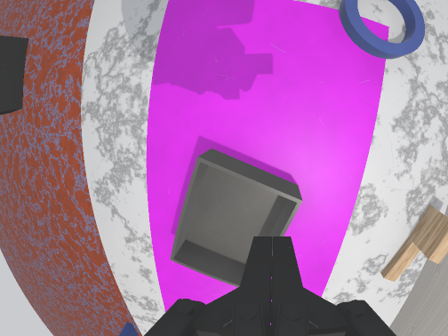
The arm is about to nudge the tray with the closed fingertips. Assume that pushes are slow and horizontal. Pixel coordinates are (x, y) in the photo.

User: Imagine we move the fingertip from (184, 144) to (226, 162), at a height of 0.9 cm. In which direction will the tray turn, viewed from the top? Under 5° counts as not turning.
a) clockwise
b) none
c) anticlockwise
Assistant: a
